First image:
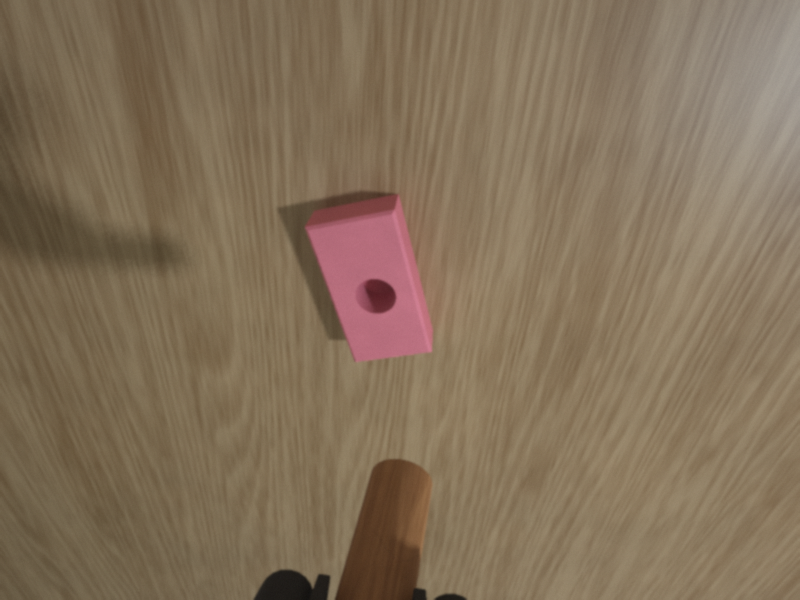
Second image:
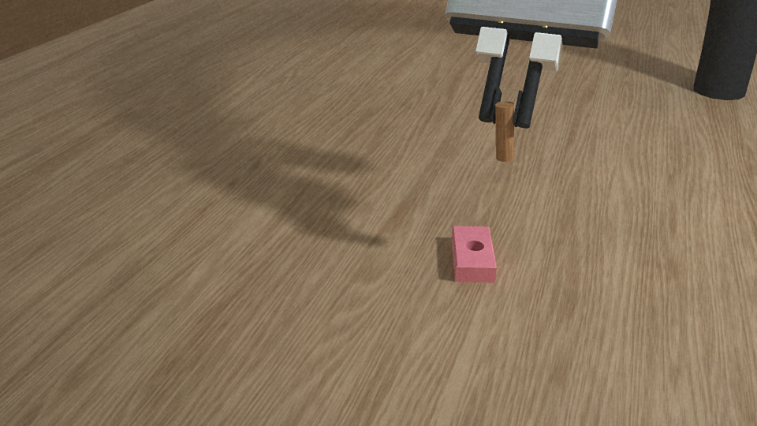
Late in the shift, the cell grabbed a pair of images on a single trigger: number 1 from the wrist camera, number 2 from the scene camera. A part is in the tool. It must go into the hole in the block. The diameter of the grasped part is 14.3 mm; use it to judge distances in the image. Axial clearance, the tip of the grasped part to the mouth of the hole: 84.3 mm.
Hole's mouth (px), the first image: [375, 296]
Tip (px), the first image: [401, 480]
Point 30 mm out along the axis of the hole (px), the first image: [364, 345]
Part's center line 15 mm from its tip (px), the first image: [387, 541]
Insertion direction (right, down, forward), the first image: [0.09, -0.54, 0.84]
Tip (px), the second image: [505, 157]
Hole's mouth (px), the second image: [475, 245]
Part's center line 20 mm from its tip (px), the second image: [504, 134]
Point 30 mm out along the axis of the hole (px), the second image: [477, 215]
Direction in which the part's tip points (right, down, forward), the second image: [0.09, 0.87, 0.48]
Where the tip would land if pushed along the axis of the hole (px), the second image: [495, 245]
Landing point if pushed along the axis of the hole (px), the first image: [420, 287]
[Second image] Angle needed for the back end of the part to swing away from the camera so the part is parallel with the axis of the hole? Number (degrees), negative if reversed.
-1
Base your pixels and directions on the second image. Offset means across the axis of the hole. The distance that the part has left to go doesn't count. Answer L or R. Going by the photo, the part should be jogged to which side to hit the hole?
L
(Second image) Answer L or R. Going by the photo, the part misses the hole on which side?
R
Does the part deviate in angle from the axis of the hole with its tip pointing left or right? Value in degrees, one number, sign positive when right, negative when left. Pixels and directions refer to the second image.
6
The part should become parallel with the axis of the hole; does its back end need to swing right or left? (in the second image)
Right
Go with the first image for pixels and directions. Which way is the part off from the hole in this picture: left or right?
right
